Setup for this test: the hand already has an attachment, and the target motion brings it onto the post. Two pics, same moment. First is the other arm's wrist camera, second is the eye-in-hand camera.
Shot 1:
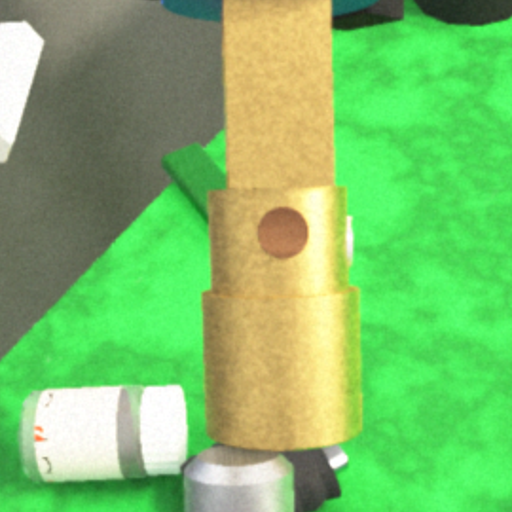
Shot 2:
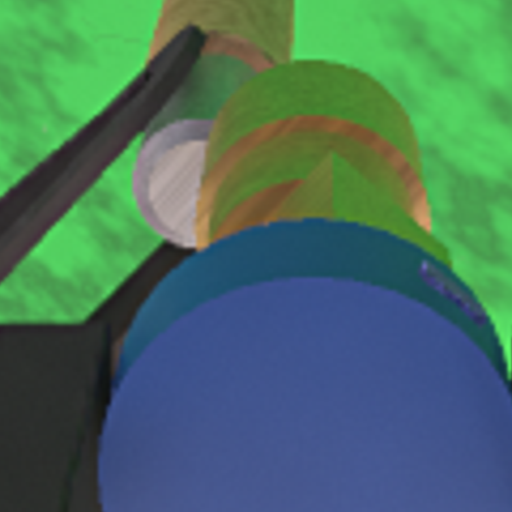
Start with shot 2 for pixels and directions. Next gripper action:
Move the attachment 1.25 cm left and 0.45 cm away from the camera. Then push it straight on.
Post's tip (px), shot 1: [237, 454]
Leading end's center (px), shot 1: [283, 430]
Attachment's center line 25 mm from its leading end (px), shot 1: [279, 270]
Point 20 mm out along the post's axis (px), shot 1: [233, 316]
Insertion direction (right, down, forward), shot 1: [0.03, 1.00, 0.07]
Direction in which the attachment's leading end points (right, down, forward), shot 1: [0.03, 1.00, 0.07]
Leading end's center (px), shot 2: [312, 164]
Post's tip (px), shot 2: [199, 190]
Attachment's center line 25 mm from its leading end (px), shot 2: [312, 239]
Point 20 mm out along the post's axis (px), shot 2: [189, 251]
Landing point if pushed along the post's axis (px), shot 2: [312, 162]
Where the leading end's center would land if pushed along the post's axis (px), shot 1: [284, 433]
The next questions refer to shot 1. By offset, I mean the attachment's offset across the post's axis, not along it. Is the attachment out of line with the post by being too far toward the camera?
No
